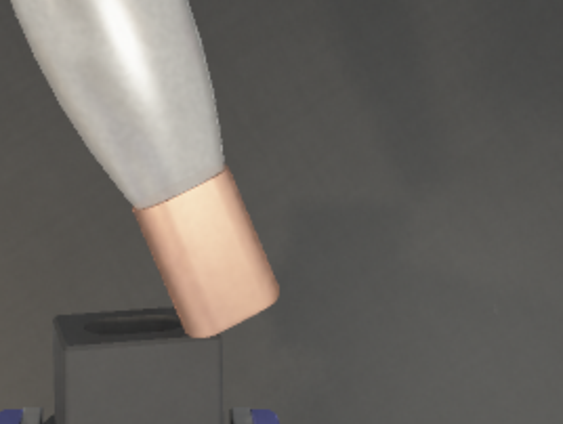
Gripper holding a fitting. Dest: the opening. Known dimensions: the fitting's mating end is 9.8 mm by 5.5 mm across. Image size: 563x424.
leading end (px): (234, 314)
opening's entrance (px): (134, 324)
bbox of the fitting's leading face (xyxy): [190, 291, 278, 338]
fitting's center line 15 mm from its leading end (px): (172, 169)
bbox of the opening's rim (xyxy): [84, 314, 183, 334]
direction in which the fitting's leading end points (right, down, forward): [0.39, 0.91, 0.12]
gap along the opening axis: 3.5 mm
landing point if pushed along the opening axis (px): (234, 350)
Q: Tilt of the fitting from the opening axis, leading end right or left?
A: right
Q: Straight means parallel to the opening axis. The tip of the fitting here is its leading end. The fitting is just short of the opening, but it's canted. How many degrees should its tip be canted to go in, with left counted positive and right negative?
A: +22°
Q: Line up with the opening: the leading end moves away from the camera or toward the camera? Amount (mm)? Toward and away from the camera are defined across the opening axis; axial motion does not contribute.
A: away, 8.7 mm
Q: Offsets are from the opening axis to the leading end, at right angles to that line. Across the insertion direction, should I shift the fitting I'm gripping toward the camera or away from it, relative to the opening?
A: I should shift it away from the camera.
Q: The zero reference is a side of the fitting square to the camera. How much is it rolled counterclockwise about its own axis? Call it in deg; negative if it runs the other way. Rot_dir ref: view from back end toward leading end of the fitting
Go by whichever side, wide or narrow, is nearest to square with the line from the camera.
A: 14
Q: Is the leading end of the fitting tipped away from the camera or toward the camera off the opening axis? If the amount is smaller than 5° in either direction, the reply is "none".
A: none
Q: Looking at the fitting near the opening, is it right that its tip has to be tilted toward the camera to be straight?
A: Yes
